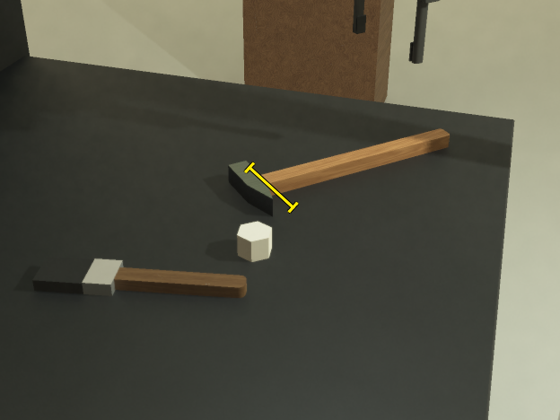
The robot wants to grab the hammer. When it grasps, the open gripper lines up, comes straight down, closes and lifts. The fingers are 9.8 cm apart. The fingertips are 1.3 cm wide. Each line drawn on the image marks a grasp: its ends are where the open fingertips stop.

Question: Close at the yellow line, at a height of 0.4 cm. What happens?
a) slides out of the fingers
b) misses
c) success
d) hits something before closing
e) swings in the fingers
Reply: c
